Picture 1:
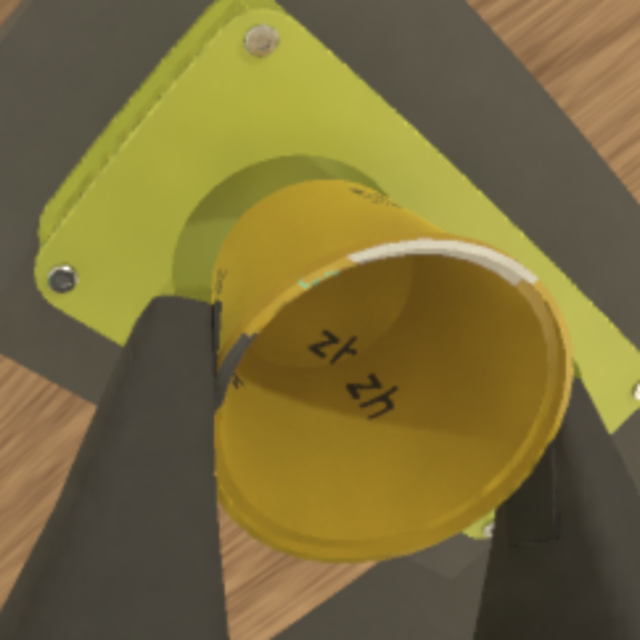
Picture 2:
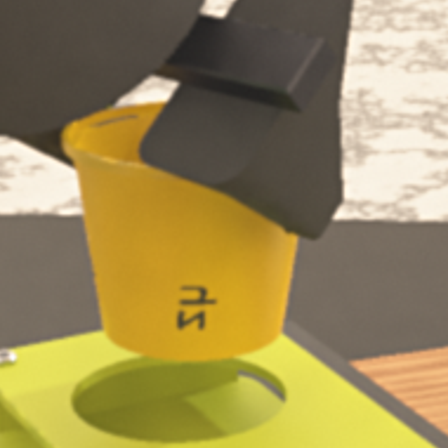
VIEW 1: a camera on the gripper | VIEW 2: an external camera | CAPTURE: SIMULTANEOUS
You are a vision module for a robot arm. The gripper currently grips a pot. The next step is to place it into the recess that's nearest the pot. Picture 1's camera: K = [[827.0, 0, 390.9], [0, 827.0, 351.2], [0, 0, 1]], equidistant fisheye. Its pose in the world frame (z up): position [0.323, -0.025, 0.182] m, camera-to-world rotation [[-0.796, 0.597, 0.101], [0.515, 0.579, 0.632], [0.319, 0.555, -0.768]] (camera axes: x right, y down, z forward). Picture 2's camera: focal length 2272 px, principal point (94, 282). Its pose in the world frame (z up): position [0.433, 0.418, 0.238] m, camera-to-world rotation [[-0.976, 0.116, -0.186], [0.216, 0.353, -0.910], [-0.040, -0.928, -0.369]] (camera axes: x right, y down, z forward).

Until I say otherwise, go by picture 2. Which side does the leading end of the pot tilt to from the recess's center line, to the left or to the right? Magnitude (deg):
left, 1.3 deg
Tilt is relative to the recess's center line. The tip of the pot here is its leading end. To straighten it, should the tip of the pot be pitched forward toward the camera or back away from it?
The tip should be pitched back away from the camera.
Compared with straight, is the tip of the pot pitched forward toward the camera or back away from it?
The tip is pitched forward toward the camera.
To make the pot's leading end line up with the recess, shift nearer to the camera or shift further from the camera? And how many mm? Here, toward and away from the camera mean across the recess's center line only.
nearer, 3.2 mm
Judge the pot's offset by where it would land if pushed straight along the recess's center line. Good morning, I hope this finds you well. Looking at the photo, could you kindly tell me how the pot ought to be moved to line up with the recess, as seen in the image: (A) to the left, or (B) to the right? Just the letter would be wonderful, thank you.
A
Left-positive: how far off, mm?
-2.9 mm
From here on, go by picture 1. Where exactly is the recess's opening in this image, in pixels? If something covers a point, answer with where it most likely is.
(290, 266)
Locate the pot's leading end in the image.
(317, 279)
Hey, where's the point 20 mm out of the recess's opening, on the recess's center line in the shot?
(320, 330)
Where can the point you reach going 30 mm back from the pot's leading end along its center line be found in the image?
(379, 386)
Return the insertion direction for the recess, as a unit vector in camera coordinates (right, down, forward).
[-0.32, -0.55, 0.77]
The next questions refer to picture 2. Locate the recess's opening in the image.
(178, 395)
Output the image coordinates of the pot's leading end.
(192, 328)
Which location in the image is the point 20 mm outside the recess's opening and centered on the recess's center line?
(175, 295)
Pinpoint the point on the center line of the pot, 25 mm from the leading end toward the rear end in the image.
(192, 199)
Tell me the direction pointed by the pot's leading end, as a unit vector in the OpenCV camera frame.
[0.02, 0.94, 0.33]
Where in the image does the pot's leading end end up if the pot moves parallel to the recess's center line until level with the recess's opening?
(194, 388)
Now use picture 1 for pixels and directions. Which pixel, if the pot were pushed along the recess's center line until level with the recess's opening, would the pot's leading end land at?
(299, 244)
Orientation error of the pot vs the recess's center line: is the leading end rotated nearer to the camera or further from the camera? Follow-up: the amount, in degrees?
further, 2.4 deg
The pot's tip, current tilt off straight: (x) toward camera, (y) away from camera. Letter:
y
